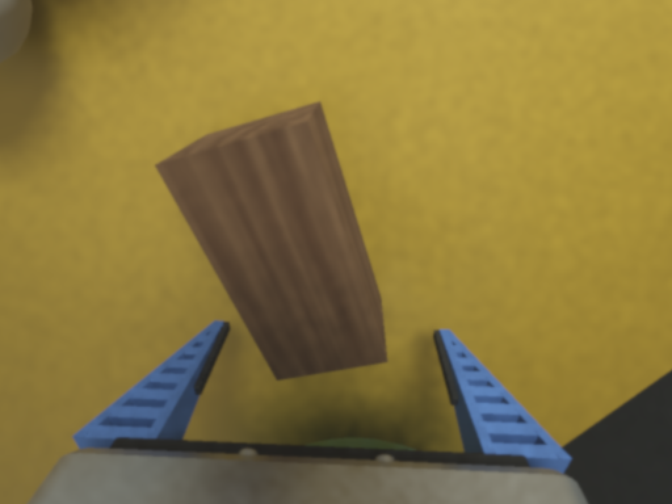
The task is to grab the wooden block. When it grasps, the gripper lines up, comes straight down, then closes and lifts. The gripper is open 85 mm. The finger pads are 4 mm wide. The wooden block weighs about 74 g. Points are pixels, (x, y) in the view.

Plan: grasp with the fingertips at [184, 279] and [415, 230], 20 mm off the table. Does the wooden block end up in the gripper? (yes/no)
yes
